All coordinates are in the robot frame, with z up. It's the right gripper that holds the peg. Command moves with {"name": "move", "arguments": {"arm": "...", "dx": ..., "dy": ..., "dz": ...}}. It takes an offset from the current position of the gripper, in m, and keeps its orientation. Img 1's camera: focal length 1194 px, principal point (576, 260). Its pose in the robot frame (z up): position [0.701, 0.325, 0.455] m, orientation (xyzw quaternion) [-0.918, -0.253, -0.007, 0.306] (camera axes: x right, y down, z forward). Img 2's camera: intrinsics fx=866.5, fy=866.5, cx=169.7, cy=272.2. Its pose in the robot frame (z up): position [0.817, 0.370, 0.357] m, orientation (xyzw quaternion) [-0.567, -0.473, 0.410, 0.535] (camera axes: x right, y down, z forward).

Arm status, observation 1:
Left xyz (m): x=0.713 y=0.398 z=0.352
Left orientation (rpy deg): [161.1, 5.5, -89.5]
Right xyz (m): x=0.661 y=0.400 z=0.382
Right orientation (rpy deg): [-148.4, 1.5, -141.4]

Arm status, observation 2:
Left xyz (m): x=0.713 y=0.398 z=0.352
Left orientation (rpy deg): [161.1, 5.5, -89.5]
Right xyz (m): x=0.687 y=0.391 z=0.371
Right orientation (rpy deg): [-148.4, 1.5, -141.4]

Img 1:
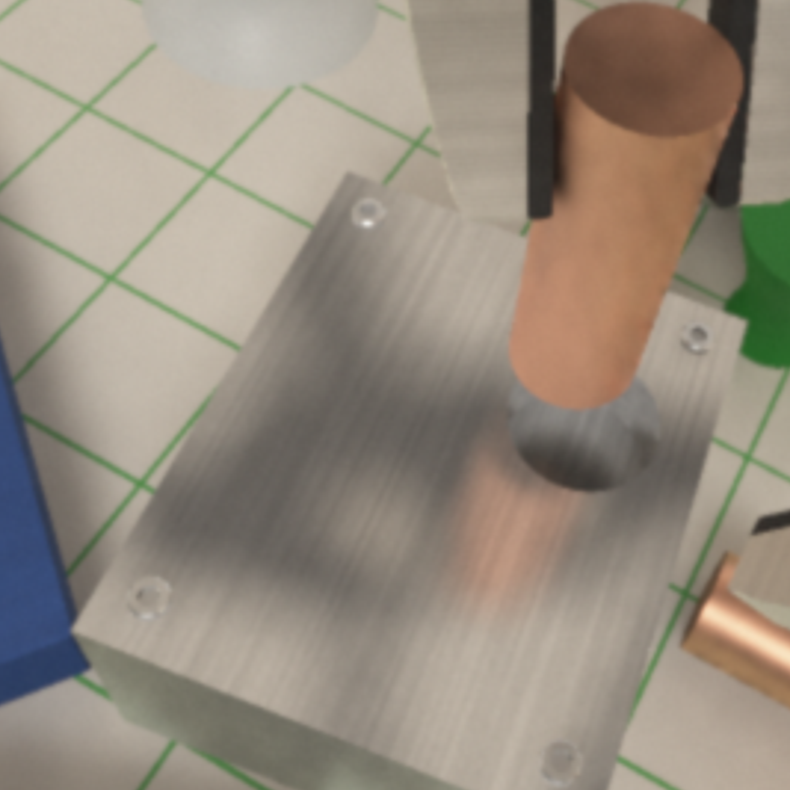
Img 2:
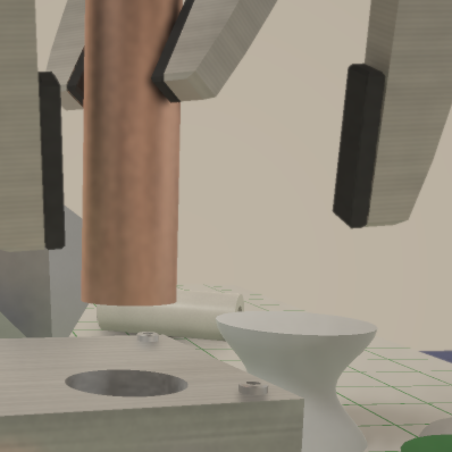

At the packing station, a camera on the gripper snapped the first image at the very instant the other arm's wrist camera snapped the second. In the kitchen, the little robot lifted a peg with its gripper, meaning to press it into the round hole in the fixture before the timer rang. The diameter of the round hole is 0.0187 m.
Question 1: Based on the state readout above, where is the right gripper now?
x=0.687 y=0.391 z=0.371
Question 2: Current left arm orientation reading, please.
[161.1, 5.5, -89.5]
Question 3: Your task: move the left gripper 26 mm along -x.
{"name": "move", "arguments": {"arm": "left", "dx": -0.026, "dy": 0.000, "dz": 0.000}}
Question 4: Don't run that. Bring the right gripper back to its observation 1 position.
{"name": "move", "arguments": {"arm": "right", "dx": -0.026, "dy": 0.009, "dz": 0.011}}
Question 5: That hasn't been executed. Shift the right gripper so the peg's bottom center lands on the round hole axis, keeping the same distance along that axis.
{"name": "move", "arguments": {"arm": "right", "dx": 0.004, "dy": -0.001, "dz": 0.000}}
